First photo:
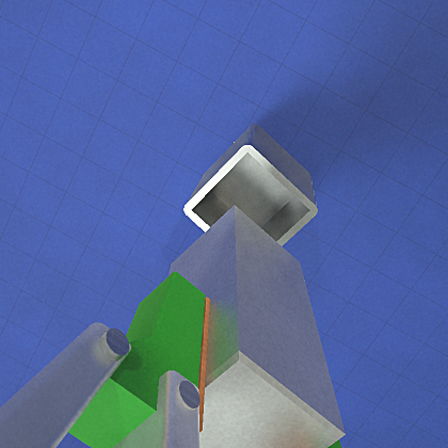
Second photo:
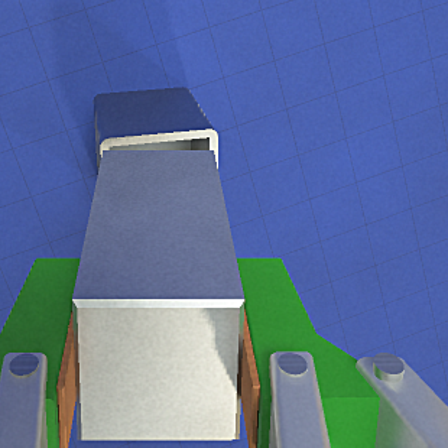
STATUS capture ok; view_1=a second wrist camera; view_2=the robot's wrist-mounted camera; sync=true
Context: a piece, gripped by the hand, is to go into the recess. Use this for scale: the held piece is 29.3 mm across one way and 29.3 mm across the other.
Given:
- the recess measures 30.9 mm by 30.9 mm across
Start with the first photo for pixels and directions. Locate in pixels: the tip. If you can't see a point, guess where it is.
[235, 261]

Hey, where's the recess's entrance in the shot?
[249, 210]

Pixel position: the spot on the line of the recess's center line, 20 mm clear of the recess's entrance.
[245, 232]

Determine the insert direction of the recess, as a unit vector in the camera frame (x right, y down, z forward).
[0.12, -0.21, 0.97]

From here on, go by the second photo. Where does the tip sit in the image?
[158, 198]

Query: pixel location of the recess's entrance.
[161, 188]

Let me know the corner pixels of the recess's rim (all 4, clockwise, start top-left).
[109, 146], [209, 137], [210, 227], [114, 238]

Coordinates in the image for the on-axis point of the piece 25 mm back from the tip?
[158, 252]

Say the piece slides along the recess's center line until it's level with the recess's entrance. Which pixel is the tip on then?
[147, 163]

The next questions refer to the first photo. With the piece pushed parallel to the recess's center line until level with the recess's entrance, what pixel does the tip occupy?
[241, 233]

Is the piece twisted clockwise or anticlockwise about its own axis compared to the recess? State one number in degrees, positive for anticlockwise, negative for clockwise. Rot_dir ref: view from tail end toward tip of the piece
-2

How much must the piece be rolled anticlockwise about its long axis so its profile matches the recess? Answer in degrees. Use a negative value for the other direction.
2

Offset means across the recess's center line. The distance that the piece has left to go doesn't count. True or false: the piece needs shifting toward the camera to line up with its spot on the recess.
True

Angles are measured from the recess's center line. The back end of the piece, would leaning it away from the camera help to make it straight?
No

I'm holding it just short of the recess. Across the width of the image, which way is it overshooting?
To the left.

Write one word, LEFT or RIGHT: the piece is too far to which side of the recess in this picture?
LEFT
